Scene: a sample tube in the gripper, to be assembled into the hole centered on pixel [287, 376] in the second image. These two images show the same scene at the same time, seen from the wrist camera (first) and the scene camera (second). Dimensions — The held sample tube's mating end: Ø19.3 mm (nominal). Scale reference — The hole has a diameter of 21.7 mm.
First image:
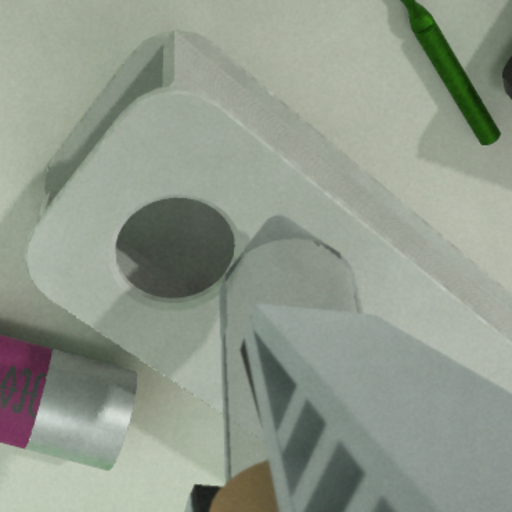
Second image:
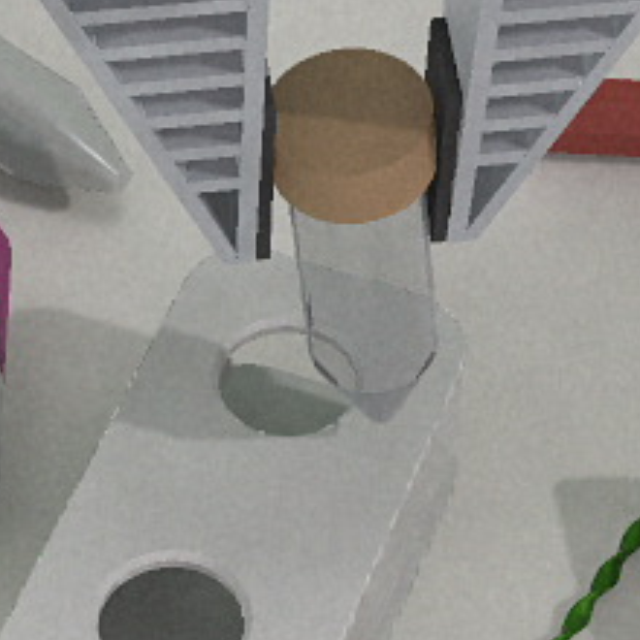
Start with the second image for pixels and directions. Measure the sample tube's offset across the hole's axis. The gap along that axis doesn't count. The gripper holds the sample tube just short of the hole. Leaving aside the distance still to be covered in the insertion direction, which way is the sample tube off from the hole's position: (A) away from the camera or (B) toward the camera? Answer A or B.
B

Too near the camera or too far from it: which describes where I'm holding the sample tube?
Too near the camera.

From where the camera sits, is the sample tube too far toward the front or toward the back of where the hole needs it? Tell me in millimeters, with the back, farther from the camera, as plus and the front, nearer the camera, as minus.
-12.0 mm

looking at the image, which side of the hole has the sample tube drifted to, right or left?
right

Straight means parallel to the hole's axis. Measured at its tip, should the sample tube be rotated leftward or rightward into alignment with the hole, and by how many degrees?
Leftward, 5°
